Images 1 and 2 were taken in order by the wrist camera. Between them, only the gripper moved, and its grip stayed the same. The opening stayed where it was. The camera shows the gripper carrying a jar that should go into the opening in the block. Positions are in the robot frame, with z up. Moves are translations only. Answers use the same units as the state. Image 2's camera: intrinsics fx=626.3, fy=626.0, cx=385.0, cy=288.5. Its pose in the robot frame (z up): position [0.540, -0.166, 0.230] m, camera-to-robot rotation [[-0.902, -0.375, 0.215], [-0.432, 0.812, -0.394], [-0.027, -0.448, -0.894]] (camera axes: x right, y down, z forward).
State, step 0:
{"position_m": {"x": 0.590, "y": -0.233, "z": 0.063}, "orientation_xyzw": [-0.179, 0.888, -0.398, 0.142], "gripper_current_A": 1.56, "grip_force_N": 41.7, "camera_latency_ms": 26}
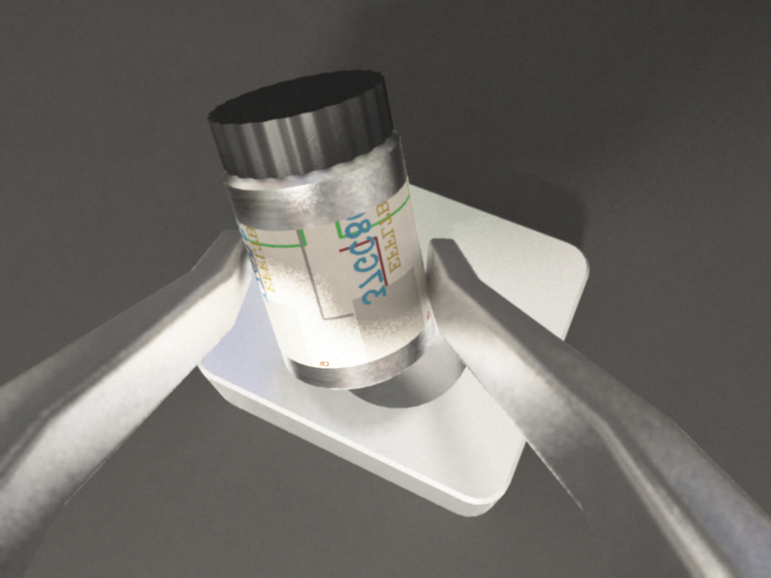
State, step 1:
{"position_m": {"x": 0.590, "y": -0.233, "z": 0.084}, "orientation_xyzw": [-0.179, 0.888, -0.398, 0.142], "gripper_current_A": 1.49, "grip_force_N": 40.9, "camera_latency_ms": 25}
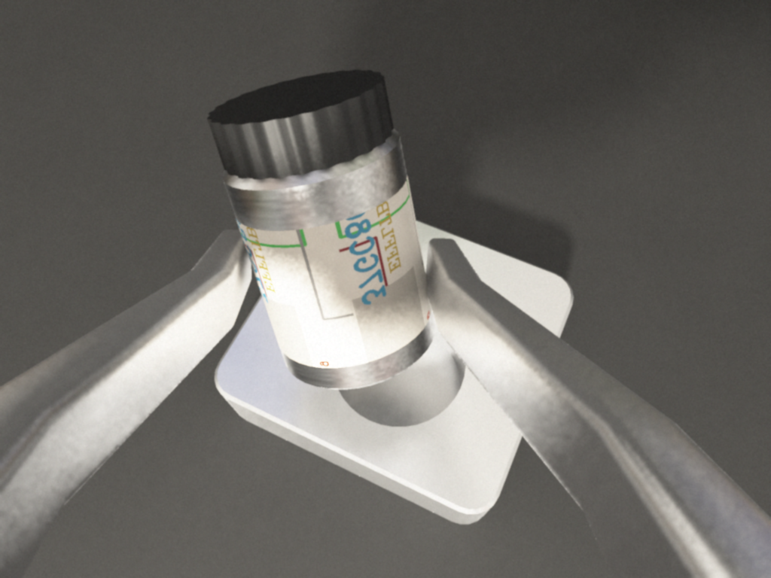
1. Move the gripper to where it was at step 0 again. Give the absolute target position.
{"x": 0.590, "y": -0.233, "z": 0.063}
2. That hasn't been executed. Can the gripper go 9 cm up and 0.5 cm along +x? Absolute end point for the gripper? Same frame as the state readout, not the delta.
{"x": 0.595, "y": -0.233, "z": 0.174}
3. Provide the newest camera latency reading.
25 ms
